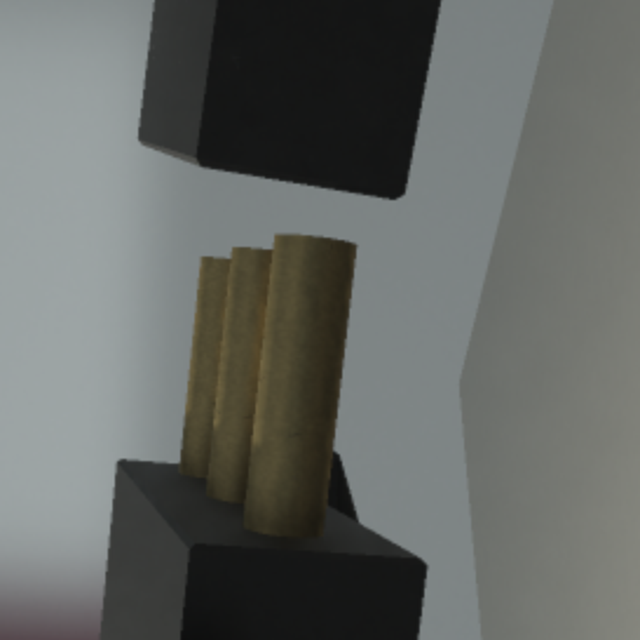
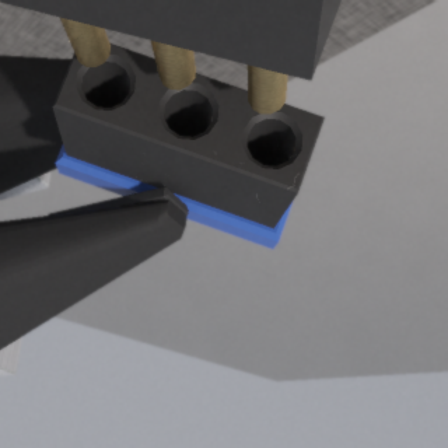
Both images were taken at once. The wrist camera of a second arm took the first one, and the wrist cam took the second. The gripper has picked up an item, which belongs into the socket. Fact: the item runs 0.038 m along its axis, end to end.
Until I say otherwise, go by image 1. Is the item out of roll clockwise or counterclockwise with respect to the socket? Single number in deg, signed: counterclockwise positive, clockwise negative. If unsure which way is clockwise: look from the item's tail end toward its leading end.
-1
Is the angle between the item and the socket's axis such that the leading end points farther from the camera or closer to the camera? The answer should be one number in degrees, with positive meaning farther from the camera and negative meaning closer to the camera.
10
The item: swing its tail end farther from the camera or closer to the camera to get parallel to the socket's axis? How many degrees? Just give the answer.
farther, 10 deg
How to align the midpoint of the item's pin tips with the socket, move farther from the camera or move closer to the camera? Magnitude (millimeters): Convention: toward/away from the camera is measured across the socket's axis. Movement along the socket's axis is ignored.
farther, 2.1 mm
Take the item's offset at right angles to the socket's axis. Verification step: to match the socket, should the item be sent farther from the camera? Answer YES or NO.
YES
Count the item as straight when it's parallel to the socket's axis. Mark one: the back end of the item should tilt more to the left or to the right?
left
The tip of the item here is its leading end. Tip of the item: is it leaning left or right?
Left.
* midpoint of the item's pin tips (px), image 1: (267, 252)
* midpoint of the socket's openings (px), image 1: (244, 167)
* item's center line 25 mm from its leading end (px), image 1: (227, 621)
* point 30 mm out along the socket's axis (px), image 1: (182, 584)
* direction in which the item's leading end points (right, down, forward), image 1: [0.11, -0.99, -0.11]
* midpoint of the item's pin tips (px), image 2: (177, 73)
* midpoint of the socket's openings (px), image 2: (188, 110)
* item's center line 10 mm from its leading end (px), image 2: (168, 23)
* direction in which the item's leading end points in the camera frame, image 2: [0.16, 0.17, 0.97]
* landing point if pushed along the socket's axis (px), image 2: (175, 92)
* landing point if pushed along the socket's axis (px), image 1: (279, 174)
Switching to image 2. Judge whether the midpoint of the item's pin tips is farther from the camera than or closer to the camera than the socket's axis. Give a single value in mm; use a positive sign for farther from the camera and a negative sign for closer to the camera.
2.4
